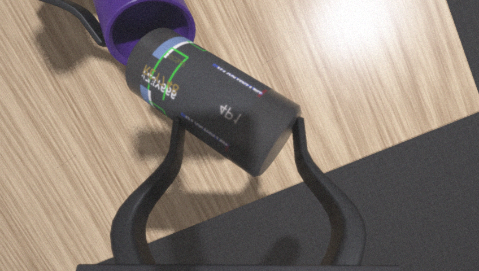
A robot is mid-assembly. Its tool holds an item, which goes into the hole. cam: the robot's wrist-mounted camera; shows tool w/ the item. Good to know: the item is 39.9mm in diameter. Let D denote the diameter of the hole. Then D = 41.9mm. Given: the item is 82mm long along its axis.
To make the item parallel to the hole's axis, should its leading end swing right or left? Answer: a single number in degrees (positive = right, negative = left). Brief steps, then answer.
Leading end at (152, 61)
50 mm back along its center line: (225, 108)
If it were straight, that would be at (182, 137)
The difference has a component of 51.6 px right
At about 2.07 px/mm, that's 51.6 / 2.07 = 24.9 mm
Its rear end leans asin(24.9 / 50) = 30° that way, so its leading end points left
Final answer: 30
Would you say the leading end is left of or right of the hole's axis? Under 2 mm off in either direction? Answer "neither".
Left
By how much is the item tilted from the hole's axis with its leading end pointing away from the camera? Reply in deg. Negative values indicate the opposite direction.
-1
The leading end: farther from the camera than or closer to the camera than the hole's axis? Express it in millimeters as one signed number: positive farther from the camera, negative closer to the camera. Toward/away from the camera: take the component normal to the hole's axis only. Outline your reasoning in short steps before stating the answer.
Leading end at (152, 61), hole at (153, 38)
Gap along the axis ≈ 13.3 mm
Pushed straight in, it lands at (146, 45)
Its miss has a component of 4.4 px farther from the camera
Scale that way ≈ 1.43 px/mm
Offset = 4.4 / 1.43 = 3.1 mm
Final answer: 3.1
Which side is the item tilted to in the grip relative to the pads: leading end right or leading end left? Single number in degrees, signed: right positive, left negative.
-54
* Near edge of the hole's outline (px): (141, 5)
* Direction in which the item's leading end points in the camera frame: [-0.81, -0.54, 0.25]
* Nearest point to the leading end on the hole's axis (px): (160, 54)
